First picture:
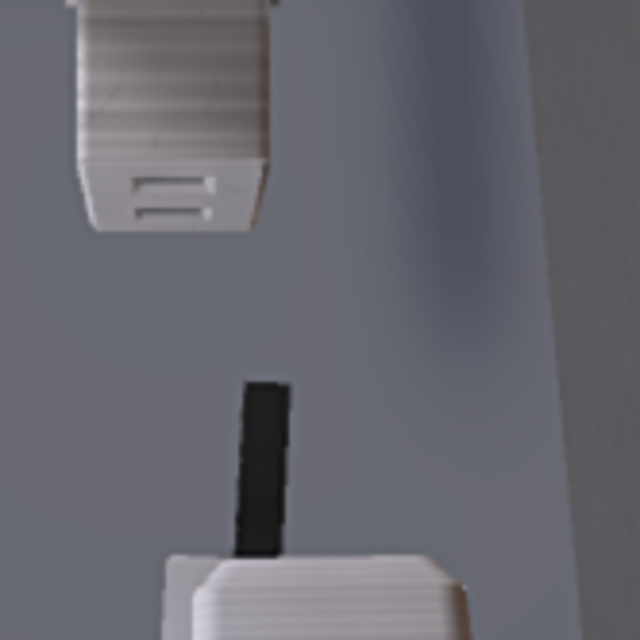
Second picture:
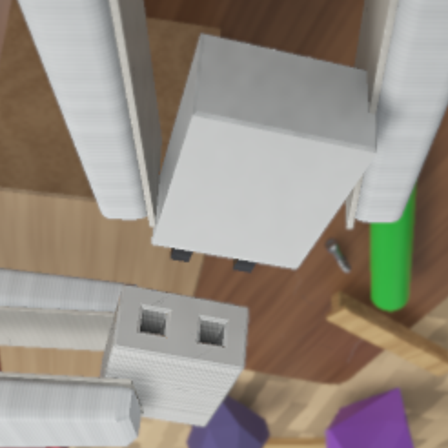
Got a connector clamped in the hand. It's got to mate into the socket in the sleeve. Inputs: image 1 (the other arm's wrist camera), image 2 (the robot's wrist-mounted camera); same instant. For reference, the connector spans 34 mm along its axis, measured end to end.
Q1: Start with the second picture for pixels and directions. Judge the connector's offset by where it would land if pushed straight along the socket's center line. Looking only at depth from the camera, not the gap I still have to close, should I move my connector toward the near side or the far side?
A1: Toward the near side.
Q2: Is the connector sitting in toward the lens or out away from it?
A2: out
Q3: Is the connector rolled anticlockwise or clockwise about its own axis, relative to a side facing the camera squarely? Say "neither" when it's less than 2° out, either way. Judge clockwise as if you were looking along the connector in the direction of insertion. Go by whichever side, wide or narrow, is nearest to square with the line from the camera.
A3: anticlockwise
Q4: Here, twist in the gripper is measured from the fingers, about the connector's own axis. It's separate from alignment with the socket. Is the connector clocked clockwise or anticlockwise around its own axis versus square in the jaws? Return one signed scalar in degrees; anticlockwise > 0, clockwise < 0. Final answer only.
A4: -3
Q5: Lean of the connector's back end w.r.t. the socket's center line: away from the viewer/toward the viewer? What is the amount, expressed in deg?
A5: 4° toward
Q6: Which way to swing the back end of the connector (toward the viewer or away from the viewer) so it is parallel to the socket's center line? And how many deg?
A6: 4° away
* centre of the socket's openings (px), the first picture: x=173, y=201
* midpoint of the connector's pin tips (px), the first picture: x=265, y=392
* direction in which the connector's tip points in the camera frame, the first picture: [0.06, -0.98, 0.20]
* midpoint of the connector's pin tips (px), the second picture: x=211, y=257
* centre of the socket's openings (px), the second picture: x=183, y=325
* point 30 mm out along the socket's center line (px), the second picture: x=239, y=202
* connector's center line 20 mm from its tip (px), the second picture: x=251, y=174
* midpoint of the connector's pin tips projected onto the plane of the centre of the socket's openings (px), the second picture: x=194, y=294
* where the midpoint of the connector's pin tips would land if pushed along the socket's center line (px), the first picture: x=263, y=205
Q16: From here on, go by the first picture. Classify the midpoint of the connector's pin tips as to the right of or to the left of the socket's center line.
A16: right
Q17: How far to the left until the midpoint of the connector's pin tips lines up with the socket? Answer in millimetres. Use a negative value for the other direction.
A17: 4.9
